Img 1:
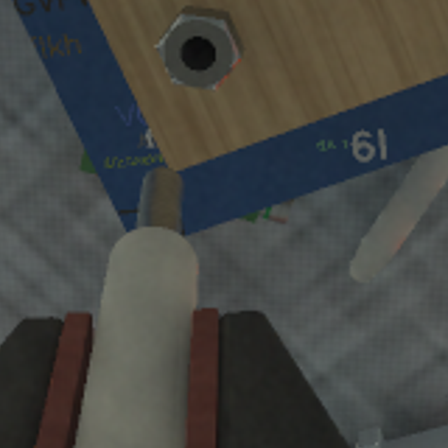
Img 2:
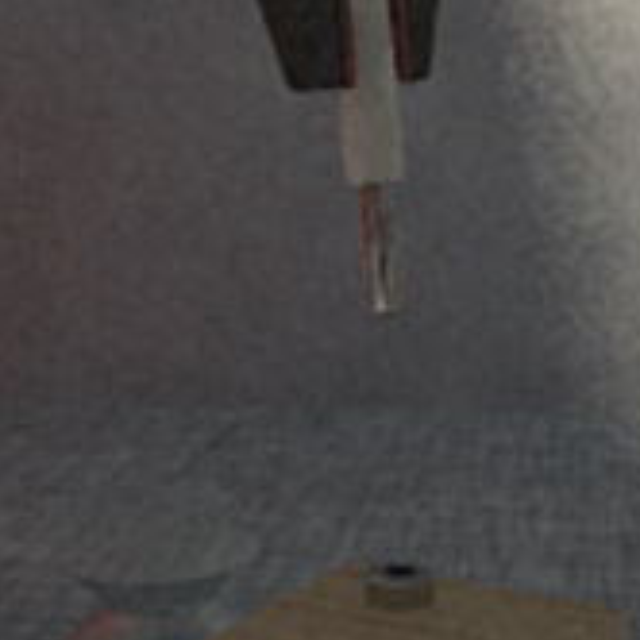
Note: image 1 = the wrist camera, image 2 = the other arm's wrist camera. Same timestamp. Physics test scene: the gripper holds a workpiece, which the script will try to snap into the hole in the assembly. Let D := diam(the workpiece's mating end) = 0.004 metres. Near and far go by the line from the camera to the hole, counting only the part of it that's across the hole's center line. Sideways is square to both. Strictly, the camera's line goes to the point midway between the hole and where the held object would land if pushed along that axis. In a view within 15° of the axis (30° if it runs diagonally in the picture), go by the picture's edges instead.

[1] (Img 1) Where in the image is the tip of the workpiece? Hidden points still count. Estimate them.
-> (163, 183)
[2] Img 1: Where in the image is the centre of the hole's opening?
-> (198, 53)
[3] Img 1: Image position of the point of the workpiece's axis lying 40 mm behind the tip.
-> (136, 410)
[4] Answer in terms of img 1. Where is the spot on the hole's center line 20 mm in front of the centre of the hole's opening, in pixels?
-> (173, 110)
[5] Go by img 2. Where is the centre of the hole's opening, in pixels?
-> (400, 571)
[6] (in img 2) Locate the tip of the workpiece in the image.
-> (386, 313)
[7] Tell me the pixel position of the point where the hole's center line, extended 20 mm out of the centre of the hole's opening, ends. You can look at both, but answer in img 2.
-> (401, 432)
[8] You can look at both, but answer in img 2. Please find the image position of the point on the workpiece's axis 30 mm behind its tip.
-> (366, 89)
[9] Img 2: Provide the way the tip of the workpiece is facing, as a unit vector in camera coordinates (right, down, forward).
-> [0.10, 0.95, 0.31]
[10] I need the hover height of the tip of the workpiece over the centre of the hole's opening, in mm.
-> 36.3 mm
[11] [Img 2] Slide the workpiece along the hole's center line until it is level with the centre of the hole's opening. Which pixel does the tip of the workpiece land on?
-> (385, 570)
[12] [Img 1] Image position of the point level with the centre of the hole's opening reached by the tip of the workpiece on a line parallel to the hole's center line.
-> (210, 64)
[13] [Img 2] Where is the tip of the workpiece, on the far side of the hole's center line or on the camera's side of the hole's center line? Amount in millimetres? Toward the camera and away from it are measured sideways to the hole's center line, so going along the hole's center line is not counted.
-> Far side, 0.2 mm
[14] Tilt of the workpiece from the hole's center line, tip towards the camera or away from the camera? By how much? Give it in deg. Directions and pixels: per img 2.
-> Away, 5 degrees
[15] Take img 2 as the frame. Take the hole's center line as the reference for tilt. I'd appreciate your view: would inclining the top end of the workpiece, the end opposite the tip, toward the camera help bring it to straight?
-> No
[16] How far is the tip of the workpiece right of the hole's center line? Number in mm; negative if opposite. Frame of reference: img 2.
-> -2.0
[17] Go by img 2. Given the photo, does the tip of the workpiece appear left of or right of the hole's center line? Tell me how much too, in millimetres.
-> Left, 2.0 mm
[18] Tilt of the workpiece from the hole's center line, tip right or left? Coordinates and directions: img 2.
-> Right
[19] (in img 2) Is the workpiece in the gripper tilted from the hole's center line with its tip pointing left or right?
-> Right
